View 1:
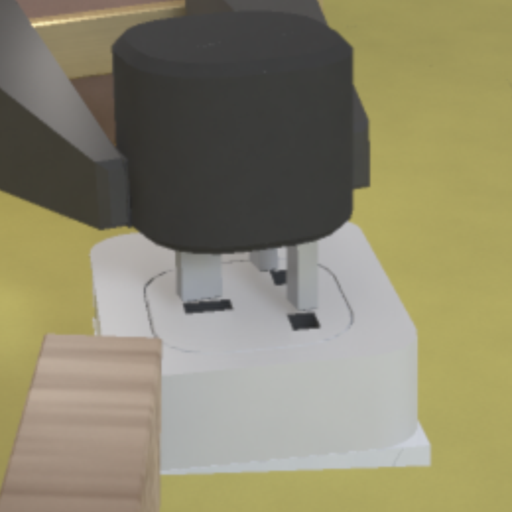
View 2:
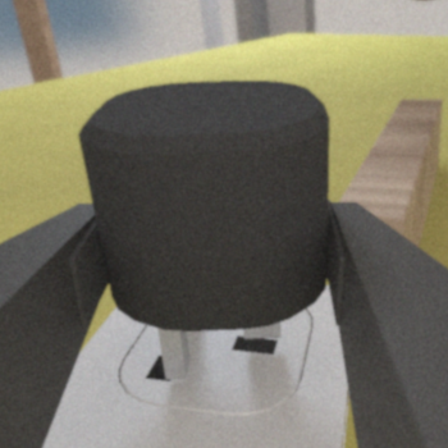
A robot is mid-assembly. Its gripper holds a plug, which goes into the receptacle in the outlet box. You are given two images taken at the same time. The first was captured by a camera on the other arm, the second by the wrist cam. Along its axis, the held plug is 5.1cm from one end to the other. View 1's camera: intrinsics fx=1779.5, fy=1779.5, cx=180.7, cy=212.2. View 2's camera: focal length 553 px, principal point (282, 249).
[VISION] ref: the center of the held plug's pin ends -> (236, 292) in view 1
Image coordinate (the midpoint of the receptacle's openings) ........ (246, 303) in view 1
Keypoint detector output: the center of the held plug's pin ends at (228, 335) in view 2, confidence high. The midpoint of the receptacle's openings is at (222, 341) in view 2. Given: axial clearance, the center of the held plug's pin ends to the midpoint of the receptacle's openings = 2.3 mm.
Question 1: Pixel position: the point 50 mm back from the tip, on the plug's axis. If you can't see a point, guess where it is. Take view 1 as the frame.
(231, 40)

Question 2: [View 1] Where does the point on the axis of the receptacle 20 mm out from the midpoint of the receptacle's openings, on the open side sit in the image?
(241, 206)

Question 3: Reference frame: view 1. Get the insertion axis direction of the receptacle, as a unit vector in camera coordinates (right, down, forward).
[0.06, 0.93, 0.35]

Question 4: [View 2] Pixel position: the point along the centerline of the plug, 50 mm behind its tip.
(208, 108)

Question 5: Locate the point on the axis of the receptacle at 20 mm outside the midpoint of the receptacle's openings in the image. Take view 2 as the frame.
(217, 263)

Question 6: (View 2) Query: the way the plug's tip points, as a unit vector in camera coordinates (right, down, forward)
[0.03, 0.88, 0.48]

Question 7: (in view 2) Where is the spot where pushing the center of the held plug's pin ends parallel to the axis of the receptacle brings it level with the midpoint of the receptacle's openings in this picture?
(229, 343)

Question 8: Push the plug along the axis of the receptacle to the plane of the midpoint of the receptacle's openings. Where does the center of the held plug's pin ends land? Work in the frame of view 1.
(236, 302)

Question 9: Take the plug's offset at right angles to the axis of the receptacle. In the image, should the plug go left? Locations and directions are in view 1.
No

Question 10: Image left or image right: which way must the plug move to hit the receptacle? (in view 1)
Image right

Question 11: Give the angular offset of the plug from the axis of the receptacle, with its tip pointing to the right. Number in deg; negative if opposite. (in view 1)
-1

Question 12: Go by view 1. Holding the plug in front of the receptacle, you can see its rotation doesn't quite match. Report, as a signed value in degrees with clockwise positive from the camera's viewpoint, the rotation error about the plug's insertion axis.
-11 degrees

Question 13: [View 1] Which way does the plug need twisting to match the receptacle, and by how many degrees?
Clockwise, 11°

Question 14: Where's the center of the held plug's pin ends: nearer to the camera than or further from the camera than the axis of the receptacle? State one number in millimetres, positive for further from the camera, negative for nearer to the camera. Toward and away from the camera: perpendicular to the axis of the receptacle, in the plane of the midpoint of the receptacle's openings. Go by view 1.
+0.3

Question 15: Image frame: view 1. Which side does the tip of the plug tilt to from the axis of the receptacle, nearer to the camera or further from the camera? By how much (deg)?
nearer, 1 degree

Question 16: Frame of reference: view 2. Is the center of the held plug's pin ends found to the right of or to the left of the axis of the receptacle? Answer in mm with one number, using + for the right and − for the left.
+1.5

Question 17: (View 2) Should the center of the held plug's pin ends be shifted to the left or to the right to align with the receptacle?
left
